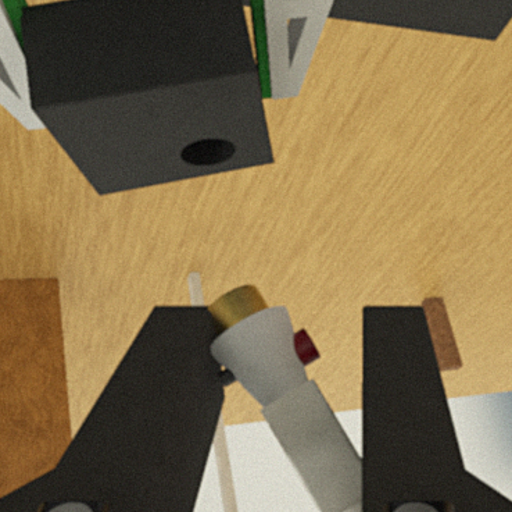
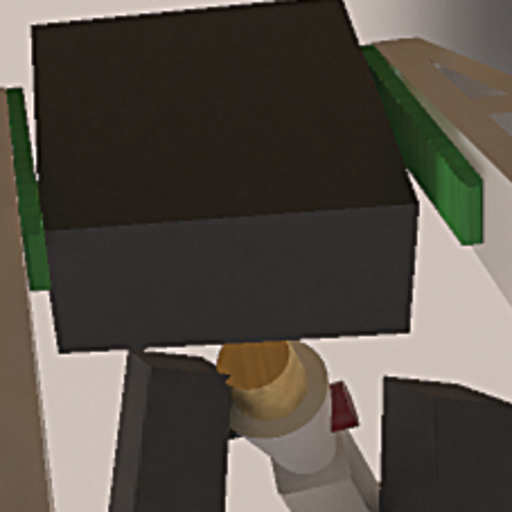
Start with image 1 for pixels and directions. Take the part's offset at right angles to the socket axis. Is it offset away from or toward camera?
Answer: Toward
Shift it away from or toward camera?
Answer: Away
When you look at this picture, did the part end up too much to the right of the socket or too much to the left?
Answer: left
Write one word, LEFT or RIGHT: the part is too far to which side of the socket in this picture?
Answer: LEFT
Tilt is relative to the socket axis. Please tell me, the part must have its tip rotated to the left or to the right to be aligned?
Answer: To the right.
